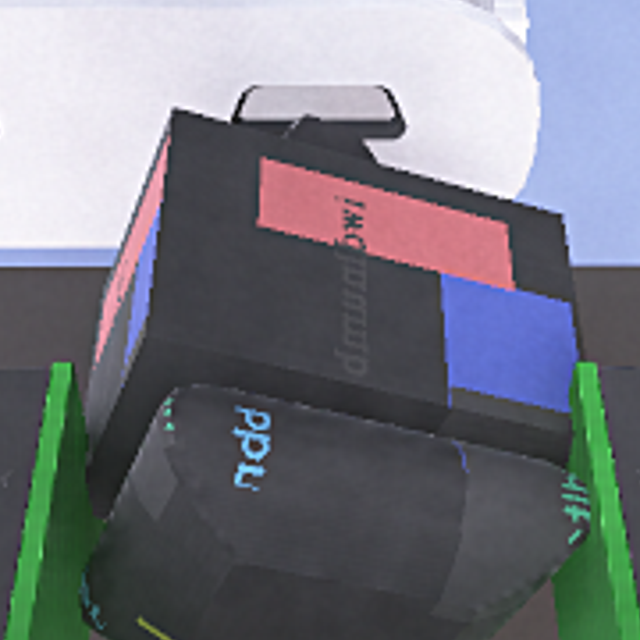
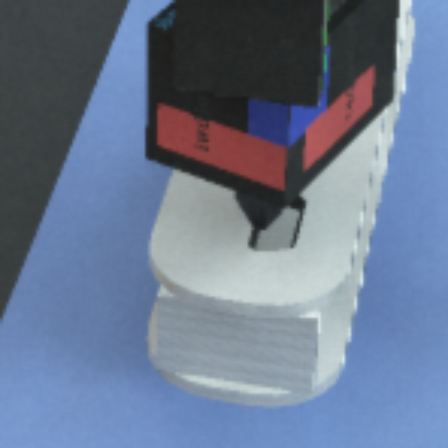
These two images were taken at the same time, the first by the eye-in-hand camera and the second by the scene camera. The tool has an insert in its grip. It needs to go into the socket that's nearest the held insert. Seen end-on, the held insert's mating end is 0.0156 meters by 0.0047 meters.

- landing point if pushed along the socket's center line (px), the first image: (327, 124)
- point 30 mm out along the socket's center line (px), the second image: (286, 65)
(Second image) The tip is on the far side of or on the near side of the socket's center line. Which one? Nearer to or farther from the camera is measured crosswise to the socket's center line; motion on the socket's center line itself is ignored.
near side
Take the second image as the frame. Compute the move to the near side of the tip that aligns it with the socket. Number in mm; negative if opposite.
-0.8
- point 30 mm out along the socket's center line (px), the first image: (316, 337)
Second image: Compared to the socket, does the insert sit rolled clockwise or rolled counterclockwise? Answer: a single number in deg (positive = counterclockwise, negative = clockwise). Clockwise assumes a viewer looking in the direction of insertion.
-20
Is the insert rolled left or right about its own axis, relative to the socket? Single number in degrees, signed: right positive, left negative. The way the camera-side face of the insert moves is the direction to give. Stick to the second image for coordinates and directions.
-20
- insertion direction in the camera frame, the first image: [0.00, -0.72, 0.70]
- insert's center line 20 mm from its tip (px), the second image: (272, 116)
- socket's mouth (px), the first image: (317, 113)
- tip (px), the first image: (327, 128)
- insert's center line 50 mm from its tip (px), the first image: (323, 557)
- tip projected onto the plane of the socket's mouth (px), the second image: (268, 222)
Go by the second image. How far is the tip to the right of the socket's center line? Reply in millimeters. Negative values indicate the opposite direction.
-1.6
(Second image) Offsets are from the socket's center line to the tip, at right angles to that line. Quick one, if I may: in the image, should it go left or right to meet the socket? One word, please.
right
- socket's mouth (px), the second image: (278, 220)
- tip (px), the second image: (268, 219)
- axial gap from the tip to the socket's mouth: 0.6 mm
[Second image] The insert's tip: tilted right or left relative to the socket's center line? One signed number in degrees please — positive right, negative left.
+1
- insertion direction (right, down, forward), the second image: [0.00, 0.90, 0.44]
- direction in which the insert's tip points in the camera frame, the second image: [0.01, 0.90, 0.43]
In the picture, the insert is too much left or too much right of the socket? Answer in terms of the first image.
Too much right
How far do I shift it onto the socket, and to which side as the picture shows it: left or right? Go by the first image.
1.0 mm to the left
